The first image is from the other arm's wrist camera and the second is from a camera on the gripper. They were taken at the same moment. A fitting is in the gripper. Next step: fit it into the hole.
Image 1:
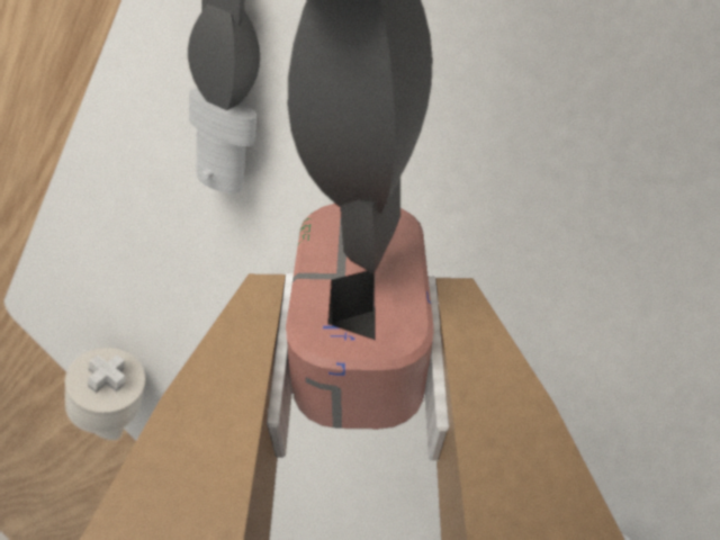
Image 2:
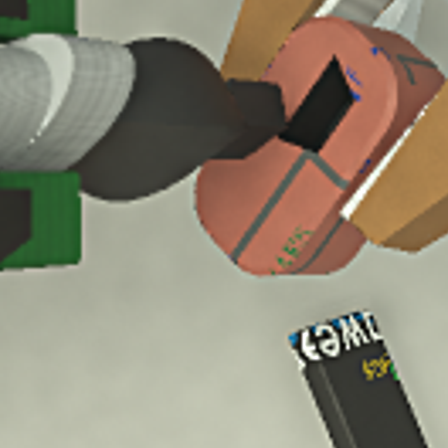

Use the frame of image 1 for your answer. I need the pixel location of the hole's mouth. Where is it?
(352, 301)
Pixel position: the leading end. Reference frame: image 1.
(371, 250)
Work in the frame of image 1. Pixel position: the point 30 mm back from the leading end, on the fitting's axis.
(363, 54)
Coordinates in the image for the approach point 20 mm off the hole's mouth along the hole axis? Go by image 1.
(352, 193)
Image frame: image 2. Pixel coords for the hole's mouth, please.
(320, 112)
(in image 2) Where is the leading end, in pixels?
(263, 127)
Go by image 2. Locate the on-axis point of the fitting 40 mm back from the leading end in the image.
(57, 116)
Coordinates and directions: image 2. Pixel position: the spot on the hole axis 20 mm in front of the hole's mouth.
(231, 97)
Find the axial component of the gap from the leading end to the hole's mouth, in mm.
5.7 mm
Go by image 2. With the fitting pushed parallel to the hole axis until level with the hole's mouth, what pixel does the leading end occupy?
(287, 130)
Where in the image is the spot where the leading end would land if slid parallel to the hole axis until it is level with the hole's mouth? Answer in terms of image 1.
(370, 277)
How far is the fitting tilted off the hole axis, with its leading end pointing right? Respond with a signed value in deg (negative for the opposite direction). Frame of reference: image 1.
3
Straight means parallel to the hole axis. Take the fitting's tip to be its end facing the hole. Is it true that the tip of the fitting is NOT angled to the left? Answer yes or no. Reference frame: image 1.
yes
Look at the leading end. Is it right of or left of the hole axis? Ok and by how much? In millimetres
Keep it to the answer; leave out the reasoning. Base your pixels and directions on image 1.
Right, 2.7 mm
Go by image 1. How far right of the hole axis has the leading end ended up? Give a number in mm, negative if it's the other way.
2.7
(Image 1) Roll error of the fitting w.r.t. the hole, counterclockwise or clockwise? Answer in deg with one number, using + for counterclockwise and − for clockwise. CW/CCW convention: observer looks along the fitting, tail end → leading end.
-19
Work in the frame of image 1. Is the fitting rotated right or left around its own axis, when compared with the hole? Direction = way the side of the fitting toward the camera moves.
Left
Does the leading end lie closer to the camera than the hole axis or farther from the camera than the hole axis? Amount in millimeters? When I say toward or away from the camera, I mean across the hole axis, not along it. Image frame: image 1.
Farther, 5.5 mm
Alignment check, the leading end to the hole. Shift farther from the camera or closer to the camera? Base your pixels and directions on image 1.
Closer
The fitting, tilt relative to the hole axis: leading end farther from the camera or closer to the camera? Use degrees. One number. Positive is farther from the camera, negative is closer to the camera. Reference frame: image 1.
-1
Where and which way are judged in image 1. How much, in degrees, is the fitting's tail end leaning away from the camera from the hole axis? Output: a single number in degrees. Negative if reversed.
1
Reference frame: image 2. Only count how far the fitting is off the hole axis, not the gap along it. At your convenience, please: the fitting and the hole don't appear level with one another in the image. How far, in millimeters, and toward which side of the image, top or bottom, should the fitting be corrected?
Toward the top, 3.2 mm
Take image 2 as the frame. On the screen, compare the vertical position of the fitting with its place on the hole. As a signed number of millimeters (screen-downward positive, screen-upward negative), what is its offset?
+3.2 mm
